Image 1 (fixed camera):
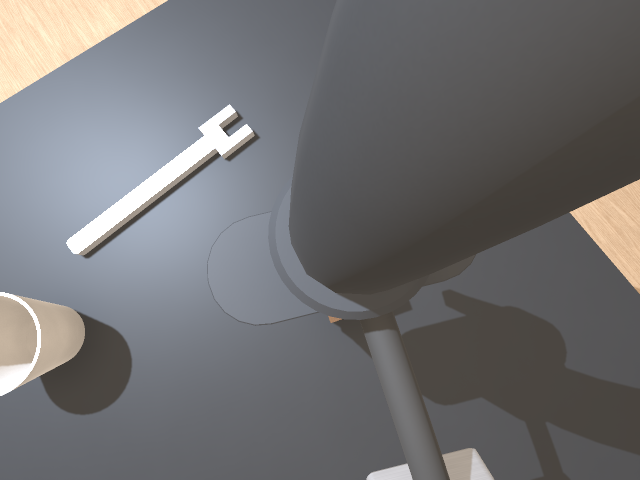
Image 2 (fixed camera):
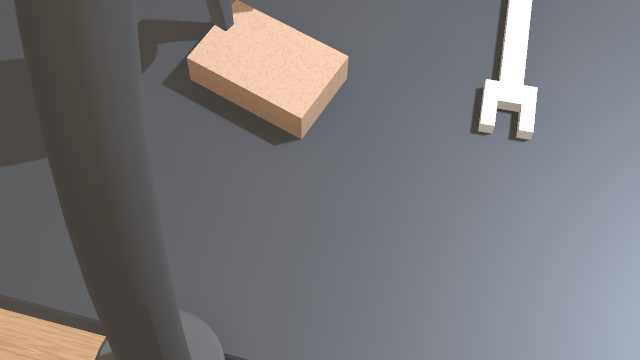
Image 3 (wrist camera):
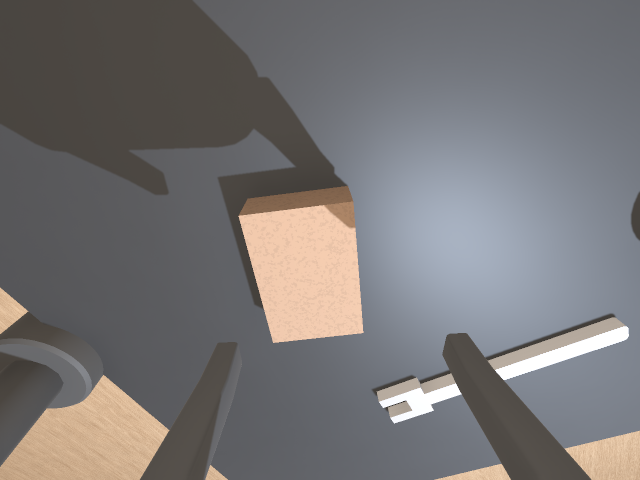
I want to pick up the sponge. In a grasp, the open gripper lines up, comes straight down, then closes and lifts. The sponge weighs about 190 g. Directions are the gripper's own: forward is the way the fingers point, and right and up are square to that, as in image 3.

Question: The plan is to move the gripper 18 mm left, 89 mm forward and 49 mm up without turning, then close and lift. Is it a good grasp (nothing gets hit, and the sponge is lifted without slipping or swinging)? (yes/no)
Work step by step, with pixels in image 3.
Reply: Open fingertips: [230, 192] and [377, 186]
Their height above the table: 12 mm
Way in: clear.
The fingers overlap it by 18 mm from their tips.
They only catch its edge, so the first finger pushes it aside.
Answer: no

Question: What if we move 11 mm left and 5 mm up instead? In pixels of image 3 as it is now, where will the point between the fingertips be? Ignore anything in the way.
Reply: [318, 342]

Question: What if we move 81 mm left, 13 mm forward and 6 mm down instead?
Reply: [184, 342]

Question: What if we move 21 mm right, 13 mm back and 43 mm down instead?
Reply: [386, 429]
